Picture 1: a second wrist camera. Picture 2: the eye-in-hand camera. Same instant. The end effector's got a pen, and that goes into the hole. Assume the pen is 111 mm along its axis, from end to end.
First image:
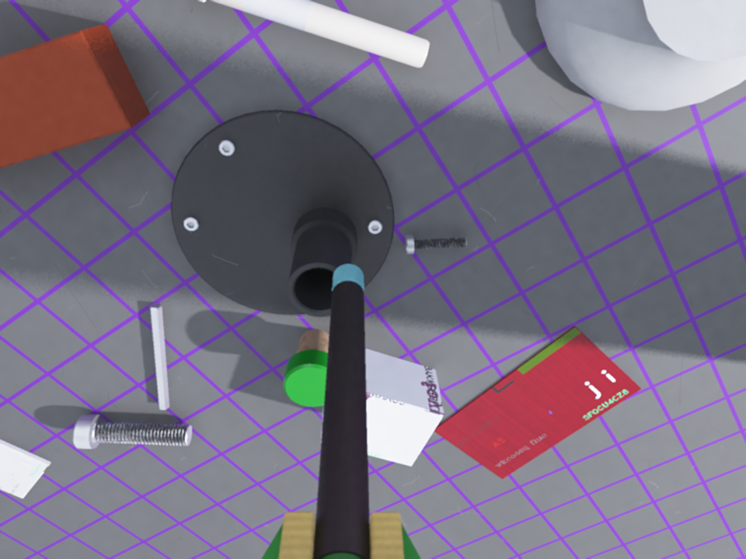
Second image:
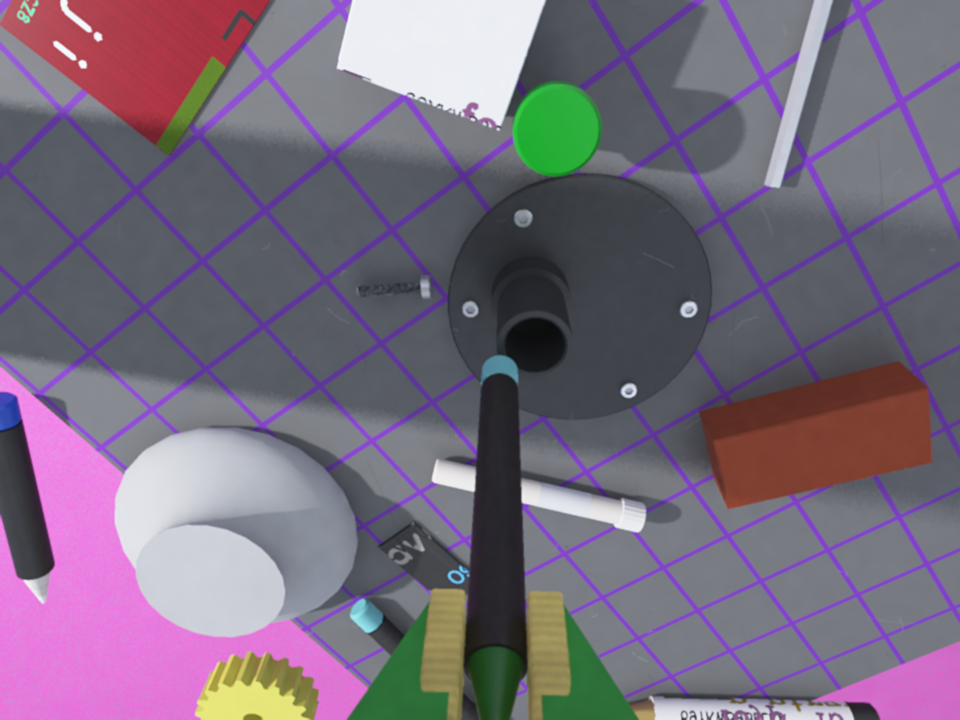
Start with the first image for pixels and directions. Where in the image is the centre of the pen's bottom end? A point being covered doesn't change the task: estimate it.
(348, 275)

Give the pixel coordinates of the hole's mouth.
(319, 290)

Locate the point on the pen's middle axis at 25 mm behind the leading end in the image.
(347, 321)

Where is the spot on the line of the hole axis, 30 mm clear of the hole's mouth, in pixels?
(312, 347)

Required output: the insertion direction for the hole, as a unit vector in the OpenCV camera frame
[-0.03, -0.51, 0.86]

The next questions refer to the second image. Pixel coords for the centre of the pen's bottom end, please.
(499, 369)

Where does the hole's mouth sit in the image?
(534, 346)

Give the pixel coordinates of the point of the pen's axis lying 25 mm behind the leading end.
(499, 417)

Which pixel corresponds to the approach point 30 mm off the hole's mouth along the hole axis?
(540, 402)

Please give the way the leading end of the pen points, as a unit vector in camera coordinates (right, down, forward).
[0.03, -0.45, 0.89]

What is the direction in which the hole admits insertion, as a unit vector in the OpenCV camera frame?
[0.03, -0.45, 0.89]

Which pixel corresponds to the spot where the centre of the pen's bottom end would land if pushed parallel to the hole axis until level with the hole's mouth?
(499, 367)

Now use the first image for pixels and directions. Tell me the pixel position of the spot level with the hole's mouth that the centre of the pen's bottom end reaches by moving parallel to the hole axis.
(348, 273)

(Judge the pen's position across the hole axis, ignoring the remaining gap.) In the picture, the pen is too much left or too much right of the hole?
Too much right

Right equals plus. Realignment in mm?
-9.0 mm

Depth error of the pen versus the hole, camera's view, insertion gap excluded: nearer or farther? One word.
nearer

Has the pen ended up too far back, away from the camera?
No

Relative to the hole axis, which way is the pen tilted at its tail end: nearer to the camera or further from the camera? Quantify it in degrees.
0°

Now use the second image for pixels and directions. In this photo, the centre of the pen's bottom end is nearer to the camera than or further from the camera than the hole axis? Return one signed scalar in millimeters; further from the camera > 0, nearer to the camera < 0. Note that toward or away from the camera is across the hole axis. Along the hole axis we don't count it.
6.0

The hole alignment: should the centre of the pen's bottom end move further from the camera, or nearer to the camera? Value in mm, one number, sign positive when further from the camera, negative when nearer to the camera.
-6.0
